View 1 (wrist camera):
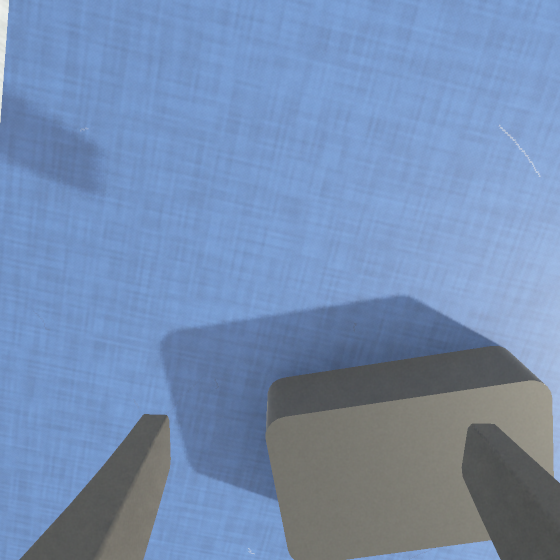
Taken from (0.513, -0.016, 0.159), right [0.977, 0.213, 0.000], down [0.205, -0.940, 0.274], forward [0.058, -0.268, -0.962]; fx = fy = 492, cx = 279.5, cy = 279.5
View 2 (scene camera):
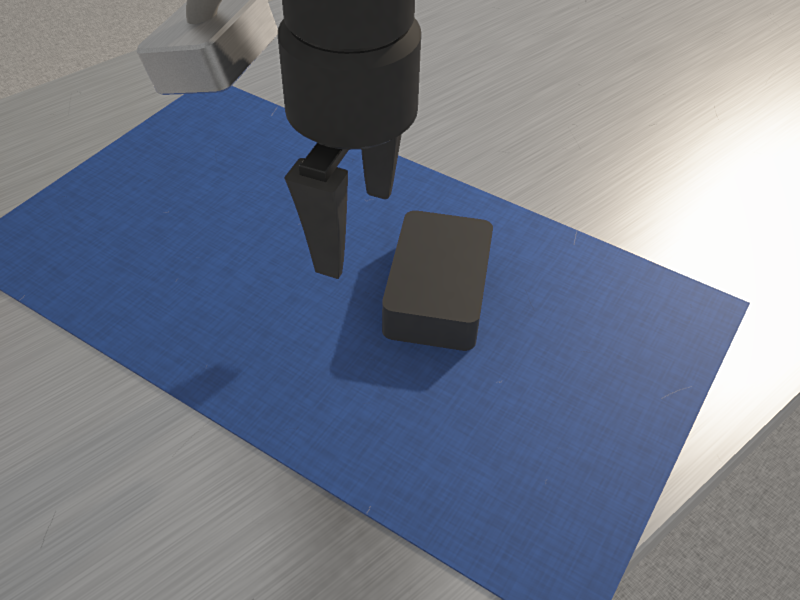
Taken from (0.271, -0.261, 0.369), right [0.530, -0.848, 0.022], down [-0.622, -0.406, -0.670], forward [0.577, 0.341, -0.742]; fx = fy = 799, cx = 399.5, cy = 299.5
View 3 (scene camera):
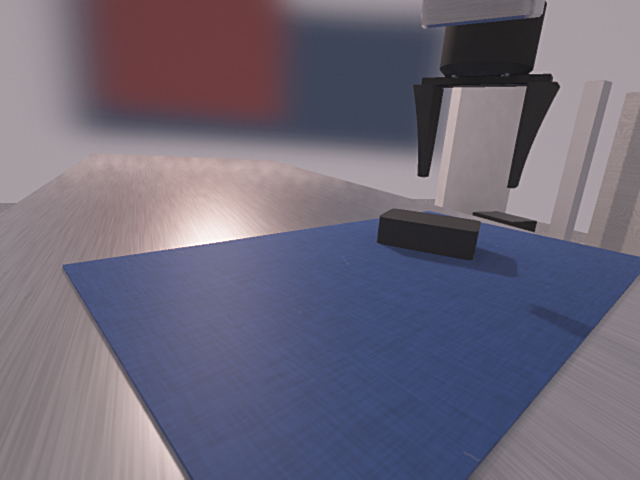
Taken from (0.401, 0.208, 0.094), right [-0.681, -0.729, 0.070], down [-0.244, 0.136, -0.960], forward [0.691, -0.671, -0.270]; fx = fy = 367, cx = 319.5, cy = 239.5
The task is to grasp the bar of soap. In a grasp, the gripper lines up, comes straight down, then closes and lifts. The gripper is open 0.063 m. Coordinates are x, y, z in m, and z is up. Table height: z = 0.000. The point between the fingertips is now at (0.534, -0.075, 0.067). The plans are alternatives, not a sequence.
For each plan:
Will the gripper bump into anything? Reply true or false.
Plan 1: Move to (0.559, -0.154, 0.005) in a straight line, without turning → true
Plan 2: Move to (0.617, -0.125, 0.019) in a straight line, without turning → true
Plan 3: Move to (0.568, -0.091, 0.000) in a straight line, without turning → true
